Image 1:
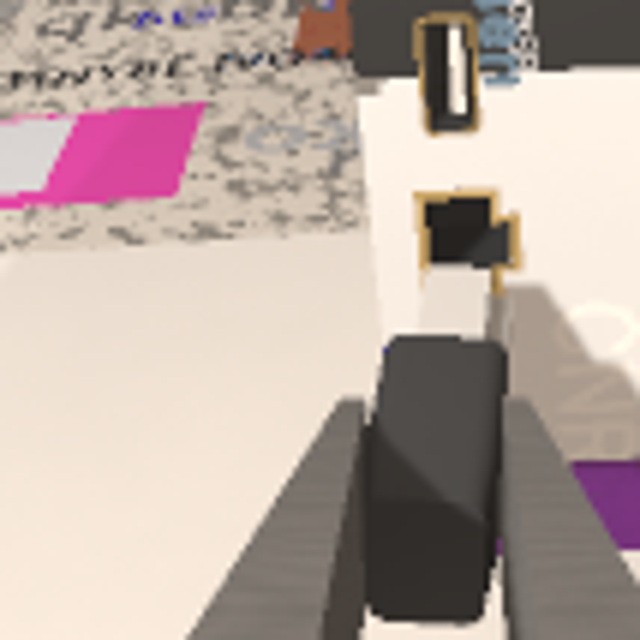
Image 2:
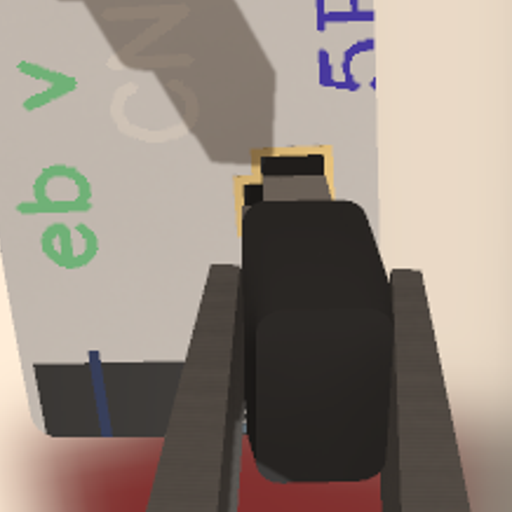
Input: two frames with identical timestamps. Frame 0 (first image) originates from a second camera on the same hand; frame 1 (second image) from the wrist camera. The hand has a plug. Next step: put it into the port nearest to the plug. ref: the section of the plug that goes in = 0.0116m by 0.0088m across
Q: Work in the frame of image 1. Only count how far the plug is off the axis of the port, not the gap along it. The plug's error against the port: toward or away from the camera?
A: Away

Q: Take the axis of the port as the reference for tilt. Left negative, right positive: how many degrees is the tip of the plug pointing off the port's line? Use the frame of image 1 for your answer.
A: 4°

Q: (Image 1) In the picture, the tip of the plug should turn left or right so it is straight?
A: left

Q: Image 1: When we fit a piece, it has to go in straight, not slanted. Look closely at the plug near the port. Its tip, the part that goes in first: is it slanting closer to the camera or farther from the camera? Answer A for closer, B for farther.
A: A

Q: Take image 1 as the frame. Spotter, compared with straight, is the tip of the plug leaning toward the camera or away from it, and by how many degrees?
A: Toward the camera, 3°

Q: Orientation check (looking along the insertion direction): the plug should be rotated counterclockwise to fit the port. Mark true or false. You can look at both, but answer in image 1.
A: True

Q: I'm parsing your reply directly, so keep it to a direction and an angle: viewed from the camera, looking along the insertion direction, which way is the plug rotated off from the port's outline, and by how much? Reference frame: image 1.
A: clockwise 4°

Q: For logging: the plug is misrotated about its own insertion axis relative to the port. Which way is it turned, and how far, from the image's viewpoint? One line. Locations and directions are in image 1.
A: clockwise 4 degrees
